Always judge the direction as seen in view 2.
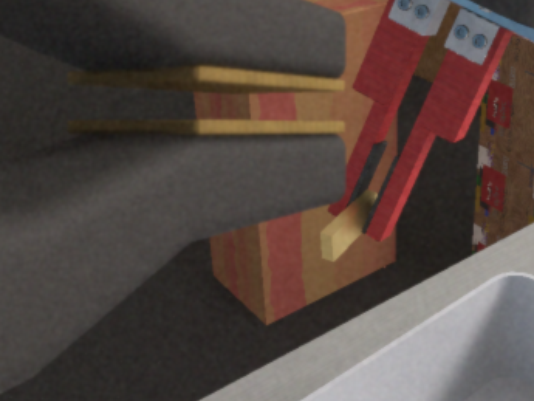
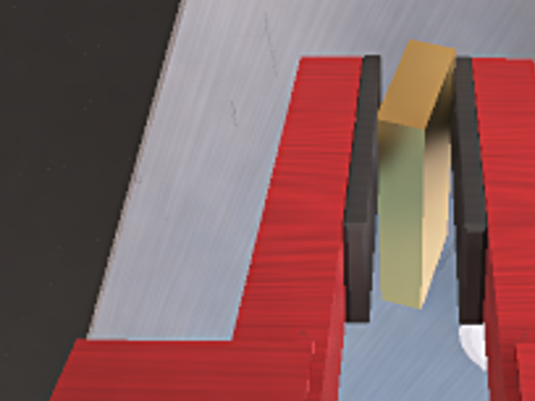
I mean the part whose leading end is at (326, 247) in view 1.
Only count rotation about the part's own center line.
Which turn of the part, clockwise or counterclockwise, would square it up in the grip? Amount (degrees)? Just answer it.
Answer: 16° counterclockwise
